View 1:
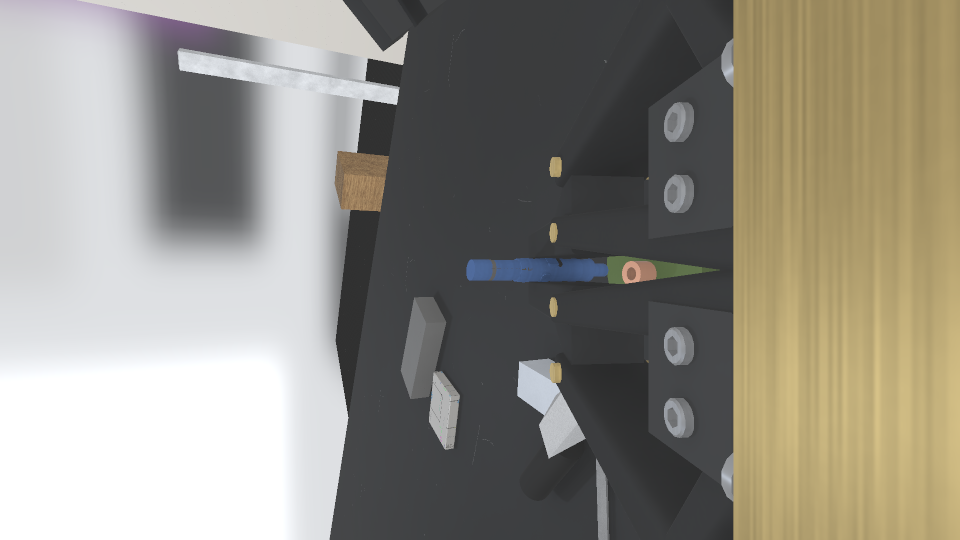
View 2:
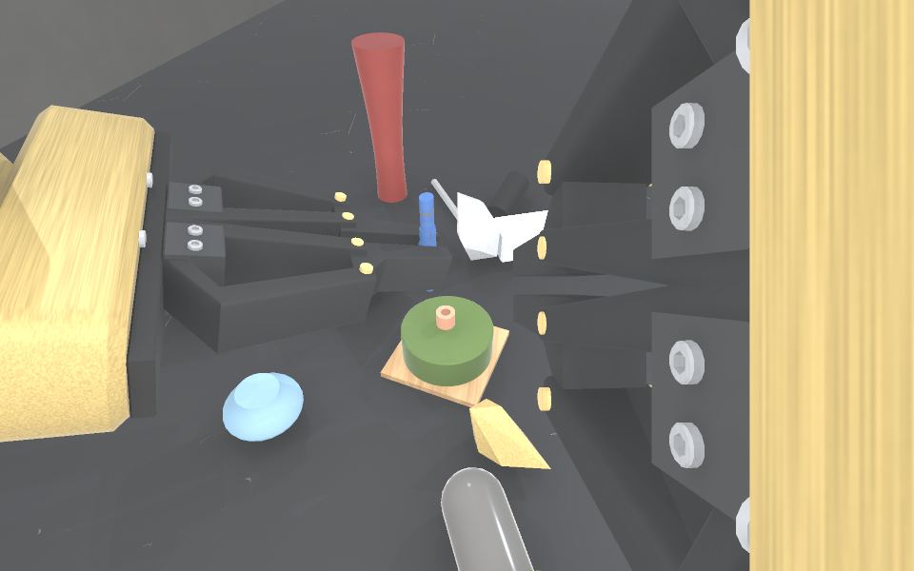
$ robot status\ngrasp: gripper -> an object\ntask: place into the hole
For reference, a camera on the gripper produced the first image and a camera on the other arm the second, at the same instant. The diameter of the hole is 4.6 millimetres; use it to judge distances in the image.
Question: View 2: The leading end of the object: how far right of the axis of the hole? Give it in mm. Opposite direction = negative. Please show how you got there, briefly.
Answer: Tip at [430, 288], hole at [445, 312]
Gap along the axis ≈ 19.0 mm
Pushed straight in, it lands at [431, 318]
Its miss has a component of 14.5 px left
Scale that way ≈ 2.13 px/mm
Offset = 14.5 / 2.13 = 6.8 mm
Final answer: -6.8

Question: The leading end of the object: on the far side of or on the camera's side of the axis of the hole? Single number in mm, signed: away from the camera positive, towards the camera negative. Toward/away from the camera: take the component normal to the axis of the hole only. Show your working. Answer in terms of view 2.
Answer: View 2: tip at [430, 288], hole at [445, 312]
View 1: tip at [604, 270], hole at [631, 273]
Let g be the gap along the axis, d the offset away from view 2's camera, and s the offset to the right in view 2
s ≈ -6.8 mm
In view 2 it looks 10.6 mm out along the axis: 0.7 g + 0.72 d + 0.01 s = 10.6
In view 1 it looks -1.3 mm across the axis (down is positive): 0.95 d - 0.31 s = -1.3
Solving: g = 18.9 mm, d = -3.6 mm
Final answer: -3.6

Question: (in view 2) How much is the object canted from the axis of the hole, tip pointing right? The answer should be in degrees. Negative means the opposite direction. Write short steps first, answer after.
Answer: Tip at [430, 288]
30 mm back along its center line: [427, 234]
If it were straight, that would be at [427, 234]
The difference has a component of 0.1 px right
At about 2.48 px/mm, that's 0.1 / 2.48 = 0.0 mm
Its rear end leans asin(0.0 / 30) = 0° that way
Final answer: 0
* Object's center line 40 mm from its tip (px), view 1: [495, 270]
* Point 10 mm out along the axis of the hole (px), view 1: [609, 274]
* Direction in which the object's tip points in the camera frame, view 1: [0.90, 0.00, 0.43]
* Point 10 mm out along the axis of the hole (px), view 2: [445, 296]
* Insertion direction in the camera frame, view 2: [0.00, 0.73, 0.68]
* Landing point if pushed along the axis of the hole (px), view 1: [647, 269]
